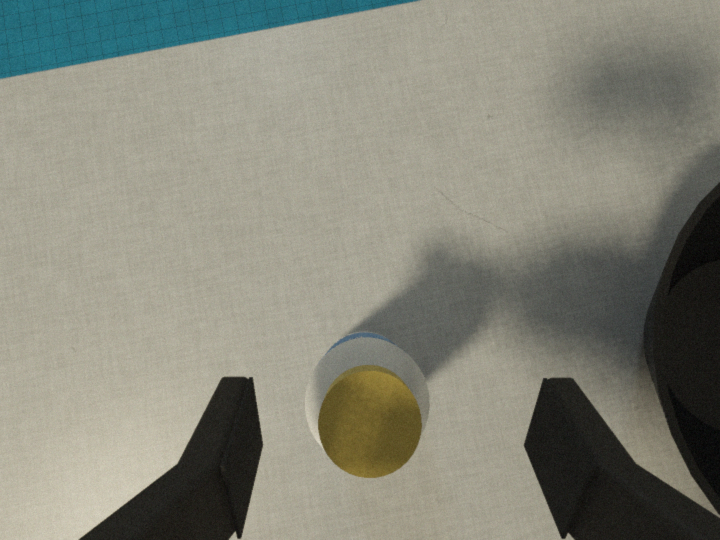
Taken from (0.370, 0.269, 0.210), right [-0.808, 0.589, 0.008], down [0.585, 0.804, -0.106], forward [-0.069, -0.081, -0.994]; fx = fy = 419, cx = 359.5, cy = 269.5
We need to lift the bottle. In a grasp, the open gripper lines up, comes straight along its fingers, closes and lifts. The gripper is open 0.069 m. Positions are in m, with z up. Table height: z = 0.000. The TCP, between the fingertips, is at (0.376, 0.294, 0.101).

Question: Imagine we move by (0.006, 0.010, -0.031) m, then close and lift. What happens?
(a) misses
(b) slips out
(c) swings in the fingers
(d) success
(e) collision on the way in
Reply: d
